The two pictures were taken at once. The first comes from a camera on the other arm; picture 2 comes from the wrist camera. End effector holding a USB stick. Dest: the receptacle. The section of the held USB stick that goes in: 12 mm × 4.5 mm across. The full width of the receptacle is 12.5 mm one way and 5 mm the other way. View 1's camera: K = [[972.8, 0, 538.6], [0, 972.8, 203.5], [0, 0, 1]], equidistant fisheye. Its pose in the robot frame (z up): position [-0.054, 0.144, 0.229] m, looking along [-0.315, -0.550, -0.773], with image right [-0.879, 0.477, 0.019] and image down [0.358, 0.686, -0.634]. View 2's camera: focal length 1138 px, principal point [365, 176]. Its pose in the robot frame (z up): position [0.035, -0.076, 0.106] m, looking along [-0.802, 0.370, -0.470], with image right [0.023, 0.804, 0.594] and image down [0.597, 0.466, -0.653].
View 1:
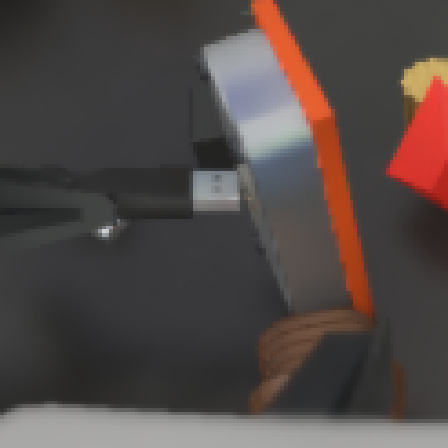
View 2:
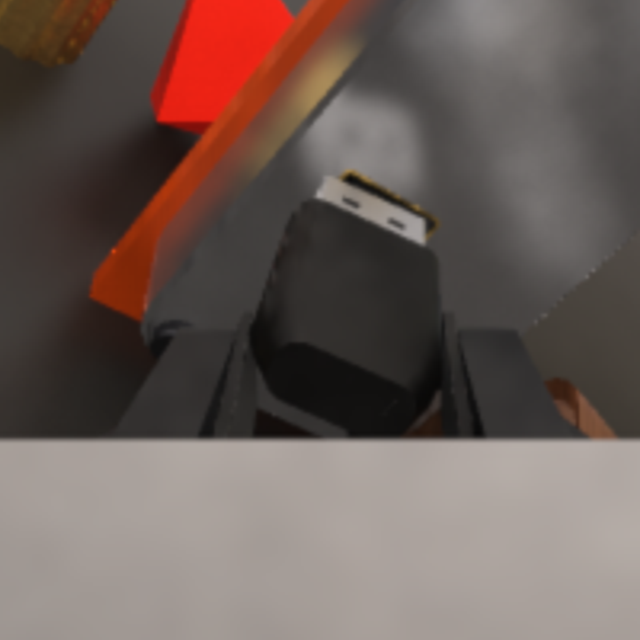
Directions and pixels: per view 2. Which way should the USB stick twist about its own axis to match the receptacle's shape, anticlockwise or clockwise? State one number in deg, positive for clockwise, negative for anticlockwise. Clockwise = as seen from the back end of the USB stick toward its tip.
+11
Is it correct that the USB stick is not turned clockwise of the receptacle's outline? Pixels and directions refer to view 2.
Yes
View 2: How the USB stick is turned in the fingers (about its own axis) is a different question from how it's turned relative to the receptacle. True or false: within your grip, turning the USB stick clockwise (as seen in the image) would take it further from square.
True
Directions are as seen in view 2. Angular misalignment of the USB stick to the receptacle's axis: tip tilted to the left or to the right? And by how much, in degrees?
right, 3 degrees
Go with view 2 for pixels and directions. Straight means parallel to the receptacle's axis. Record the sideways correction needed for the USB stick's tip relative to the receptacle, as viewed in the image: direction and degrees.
Left, 3°
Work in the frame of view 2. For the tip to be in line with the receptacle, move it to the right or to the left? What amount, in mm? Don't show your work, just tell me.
right, 1.6 mm
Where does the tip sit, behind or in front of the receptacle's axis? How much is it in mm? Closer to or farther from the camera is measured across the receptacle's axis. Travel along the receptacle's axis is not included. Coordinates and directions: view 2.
in front, 1.3 mm
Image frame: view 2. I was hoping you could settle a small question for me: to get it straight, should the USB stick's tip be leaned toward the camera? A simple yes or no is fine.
Yes
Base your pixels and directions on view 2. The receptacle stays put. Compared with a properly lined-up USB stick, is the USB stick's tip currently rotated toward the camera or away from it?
The tip is rotated 19° away from the camera.
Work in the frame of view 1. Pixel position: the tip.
[238, 190]
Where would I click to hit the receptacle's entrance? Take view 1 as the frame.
[247, 193]
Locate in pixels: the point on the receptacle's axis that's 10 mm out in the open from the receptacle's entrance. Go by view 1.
[211, 207]
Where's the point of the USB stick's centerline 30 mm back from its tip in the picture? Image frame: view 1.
[123, 193]
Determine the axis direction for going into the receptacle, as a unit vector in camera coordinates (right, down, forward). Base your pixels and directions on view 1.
[0.88, -0.36, 0.32]
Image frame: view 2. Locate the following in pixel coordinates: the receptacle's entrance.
[381, 211]
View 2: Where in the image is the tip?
[367, 213]
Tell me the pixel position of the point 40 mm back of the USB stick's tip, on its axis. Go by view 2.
[342, 384]
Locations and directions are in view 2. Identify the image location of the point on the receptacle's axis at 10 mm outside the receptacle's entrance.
[384, 270]
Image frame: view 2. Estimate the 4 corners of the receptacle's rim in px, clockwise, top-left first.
[349, 171], [438, 222], [411, 249], [323, 200]
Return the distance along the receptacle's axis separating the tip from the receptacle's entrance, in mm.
1.8 mm
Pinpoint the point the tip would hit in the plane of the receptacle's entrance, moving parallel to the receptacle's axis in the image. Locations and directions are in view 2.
[366, 203]
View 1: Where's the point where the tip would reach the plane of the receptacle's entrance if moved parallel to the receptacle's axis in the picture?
[245, 188]
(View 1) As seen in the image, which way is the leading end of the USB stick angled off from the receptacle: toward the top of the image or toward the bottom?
bottom
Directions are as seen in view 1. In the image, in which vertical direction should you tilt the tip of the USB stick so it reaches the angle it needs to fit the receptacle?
Up
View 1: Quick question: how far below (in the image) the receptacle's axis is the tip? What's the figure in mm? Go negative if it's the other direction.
-1.5
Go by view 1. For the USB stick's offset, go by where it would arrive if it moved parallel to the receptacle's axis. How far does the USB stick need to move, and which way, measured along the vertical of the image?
1.5 mm toward the bottom
